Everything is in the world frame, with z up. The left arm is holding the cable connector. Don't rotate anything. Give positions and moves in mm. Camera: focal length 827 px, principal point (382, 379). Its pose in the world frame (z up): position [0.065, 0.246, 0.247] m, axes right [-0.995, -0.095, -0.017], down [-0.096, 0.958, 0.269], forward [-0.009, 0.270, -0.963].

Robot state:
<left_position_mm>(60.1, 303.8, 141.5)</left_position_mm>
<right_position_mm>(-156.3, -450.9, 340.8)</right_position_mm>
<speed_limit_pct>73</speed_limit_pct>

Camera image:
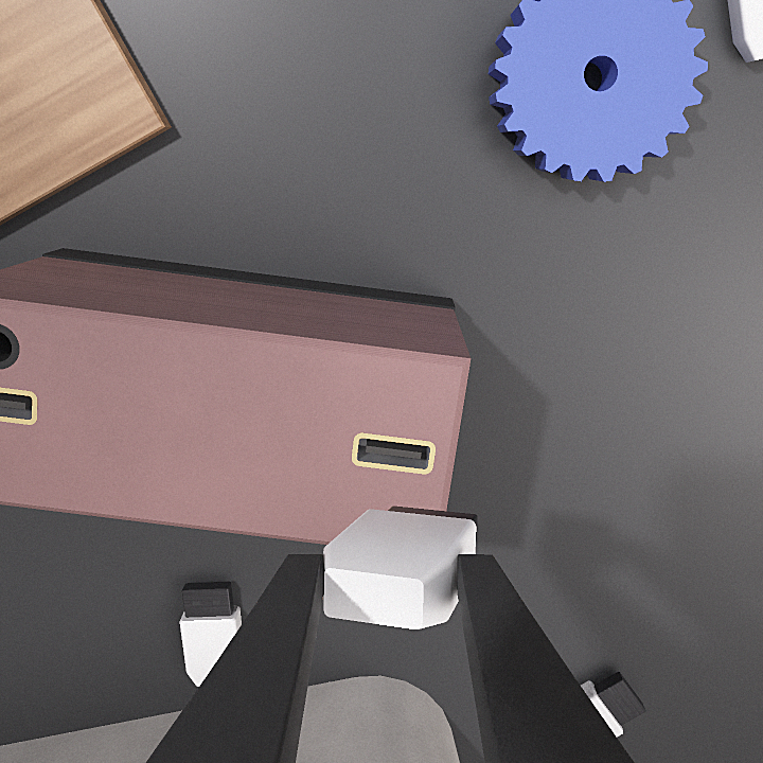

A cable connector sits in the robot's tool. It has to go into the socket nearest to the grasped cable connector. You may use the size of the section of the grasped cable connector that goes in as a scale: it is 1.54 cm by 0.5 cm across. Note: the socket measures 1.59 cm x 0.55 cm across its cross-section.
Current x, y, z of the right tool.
(-156.3, -450.9, 340.8)
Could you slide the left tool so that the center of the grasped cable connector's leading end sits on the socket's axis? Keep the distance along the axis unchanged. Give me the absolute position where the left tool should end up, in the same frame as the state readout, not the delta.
(67.0, 306.6, 141.5)
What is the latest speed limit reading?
73%
